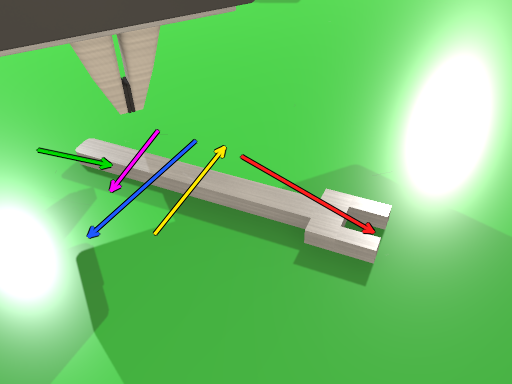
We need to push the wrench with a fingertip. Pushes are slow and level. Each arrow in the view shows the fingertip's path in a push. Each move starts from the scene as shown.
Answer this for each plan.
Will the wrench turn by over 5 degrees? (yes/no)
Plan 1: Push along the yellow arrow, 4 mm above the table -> yes
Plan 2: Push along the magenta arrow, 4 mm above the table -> yes
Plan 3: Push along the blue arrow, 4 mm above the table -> yes
